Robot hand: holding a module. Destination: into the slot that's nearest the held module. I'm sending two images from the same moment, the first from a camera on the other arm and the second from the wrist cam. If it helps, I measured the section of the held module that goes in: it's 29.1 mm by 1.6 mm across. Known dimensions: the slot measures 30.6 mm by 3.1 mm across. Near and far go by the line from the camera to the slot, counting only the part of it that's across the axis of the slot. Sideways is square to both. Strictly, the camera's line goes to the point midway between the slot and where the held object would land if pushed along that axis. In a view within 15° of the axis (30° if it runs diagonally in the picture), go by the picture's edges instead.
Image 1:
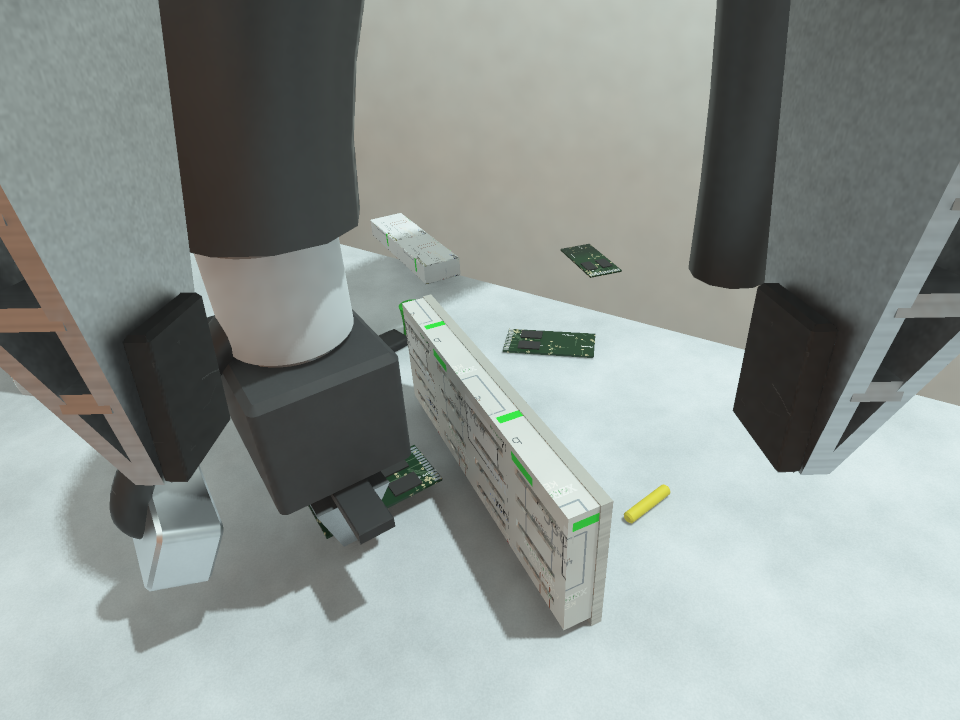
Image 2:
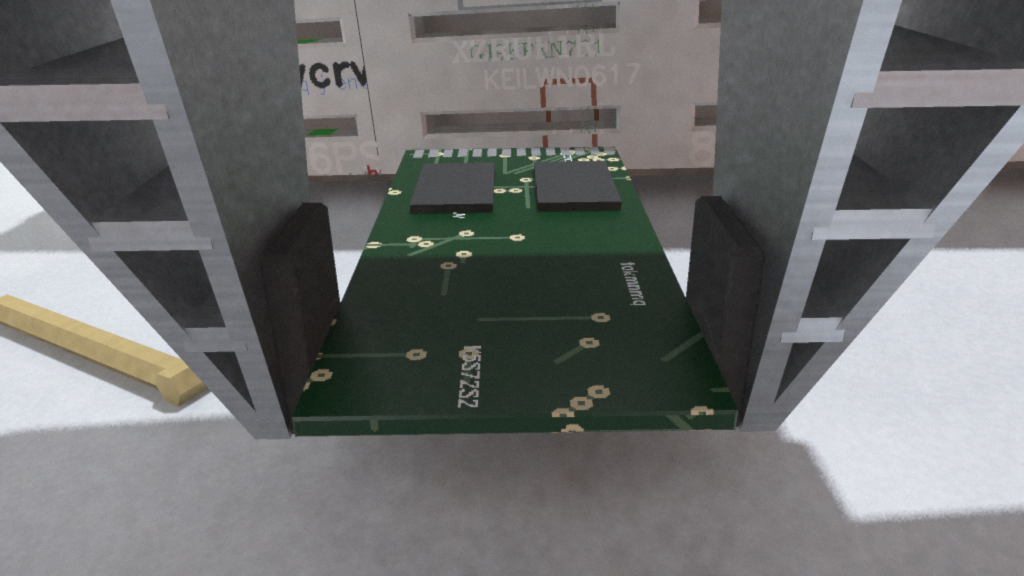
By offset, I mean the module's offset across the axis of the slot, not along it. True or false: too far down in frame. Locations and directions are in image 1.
True

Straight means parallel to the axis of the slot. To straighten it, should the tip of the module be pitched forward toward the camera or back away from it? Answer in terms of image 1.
The tip should be pitched forward toward the camera.

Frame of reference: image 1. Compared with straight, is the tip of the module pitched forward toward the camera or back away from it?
The tip is pitched back away from the camera.

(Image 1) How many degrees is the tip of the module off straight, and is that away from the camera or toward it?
6°, away from the camera

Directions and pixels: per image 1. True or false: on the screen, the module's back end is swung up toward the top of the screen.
False

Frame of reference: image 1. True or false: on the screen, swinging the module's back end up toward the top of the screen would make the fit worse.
False
